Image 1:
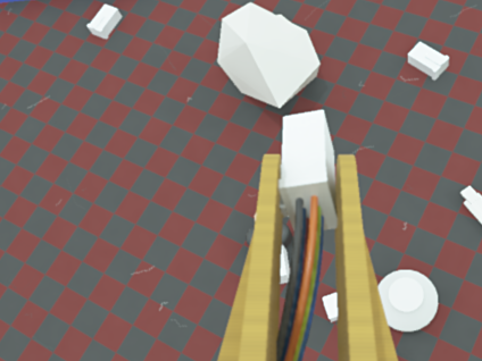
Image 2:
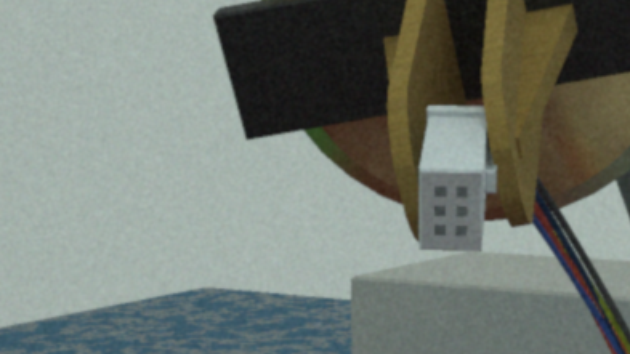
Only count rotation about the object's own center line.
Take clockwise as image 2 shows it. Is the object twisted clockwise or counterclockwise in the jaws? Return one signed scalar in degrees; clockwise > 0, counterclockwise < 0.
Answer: 12

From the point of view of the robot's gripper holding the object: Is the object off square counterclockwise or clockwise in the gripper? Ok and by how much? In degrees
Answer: 12° counterclockwise
